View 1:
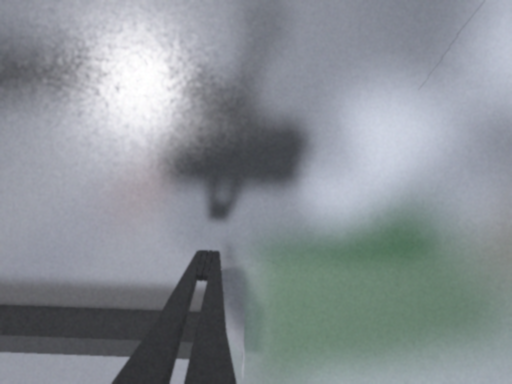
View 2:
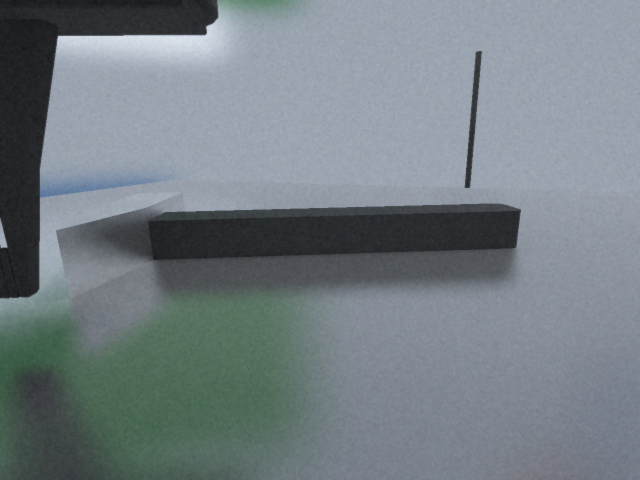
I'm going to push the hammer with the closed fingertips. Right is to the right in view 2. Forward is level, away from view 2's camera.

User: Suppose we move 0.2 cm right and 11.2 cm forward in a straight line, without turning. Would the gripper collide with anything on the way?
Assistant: Yes.
